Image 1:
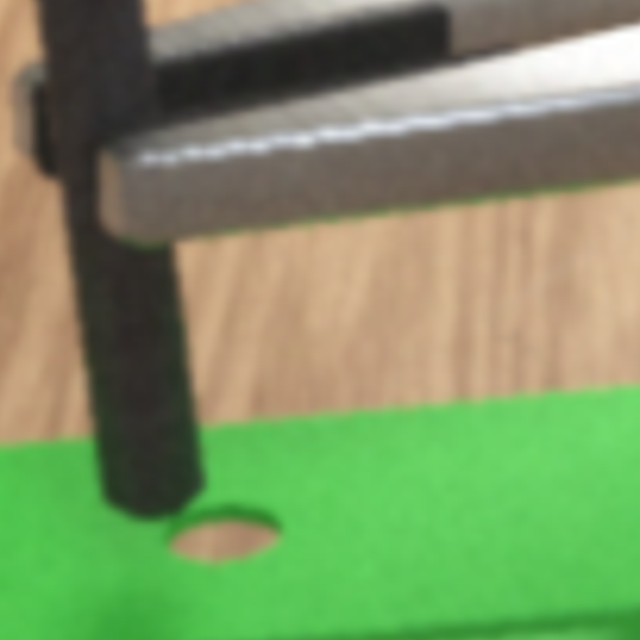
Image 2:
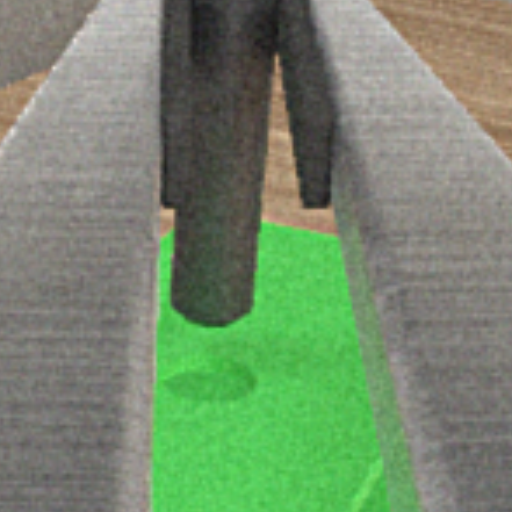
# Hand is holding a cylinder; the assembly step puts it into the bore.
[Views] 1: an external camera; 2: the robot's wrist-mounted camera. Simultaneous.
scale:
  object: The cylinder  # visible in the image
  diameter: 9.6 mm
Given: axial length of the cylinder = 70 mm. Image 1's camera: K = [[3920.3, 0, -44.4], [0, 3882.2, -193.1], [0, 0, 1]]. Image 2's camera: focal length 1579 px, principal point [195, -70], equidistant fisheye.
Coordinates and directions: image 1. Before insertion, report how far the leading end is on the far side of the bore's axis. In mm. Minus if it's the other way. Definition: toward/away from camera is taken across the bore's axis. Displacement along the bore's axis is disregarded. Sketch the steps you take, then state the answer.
Image 1: leading end at [155, 504], bore at [222, 532]
Image 2: leading end at [210, 315], bore at [208, 378]
Let g be the gap along the axis, d the offset away from image 1's camera, and s the offset to the right in image 1
s ≈ -5.8 mm
In image 1 it looks 3.0 mm out along the axis: 0.88 g + 0.47 d = 3.0
In image 2 it looks -0.4 mm across the axis (right is positive): 0.94 d - 0.35 s = -0.4
Solving: g = 4.8 mm, d = -2.6 mm
Answer: -2.6
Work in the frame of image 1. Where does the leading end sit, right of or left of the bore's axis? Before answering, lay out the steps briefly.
Leading end at [155, 504], bore at [222, 532]
Gap along the axis ≈ 4.7 mm
Pushed straight in, it lands at [160, 551]
Its miss has a component of 63.9 px left
Scale that way ≈ 11.11 px/mm
Offset = 63.9 / 11.11 = 5.8 mm
Answer: Left
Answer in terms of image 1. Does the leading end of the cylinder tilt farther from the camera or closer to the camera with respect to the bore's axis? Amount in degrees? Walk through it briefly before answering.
Leading end at [155, 504]
30 mm back along its center line: [115, 199]
If it were straight, that would be at [123, 198]
The difference has a component of 0.5 px farther from the camera
At about 4.46 px/mm, that's 0.5 / 4.46 = 0.1 mm
Its upper end leans asin(0.1 / 30) = 0° that way
Answer: 0°
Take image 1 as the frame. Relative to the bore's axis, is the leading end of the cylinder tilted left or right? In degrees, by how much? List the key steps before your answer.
Leading end at [155, 504]
30 mm back along its center line: [115, 199]
If it were straight, that would be at [123, 198]
The difference has a component of 7.9 px left
At about 11.47 px/mm, that's 7.9 / 11.47 = 0.7 mm
Its upper end leans asin(0.7 / 30) = 1° that way, so its leading end points right
Answer: 1° right
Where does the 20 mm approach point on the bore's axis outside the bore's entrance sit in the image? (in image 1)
[202, 332]
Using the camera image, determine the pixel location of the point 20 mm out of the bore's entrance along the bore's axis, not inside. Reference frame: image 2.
[220, 214]
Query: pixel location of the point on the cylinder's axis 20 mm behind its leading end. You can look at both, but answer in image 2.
[223, 150]
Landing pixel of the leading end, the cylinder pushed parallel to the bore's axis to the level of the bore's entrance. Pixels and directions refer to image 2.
[207, 352]
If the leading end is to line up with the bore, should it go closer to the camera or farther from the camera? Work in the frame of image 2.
Closer
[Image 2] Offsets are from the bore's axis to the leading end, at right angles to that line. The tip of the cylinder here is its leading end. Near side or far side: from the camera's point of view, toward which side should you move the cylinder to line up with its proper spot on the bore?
Near side
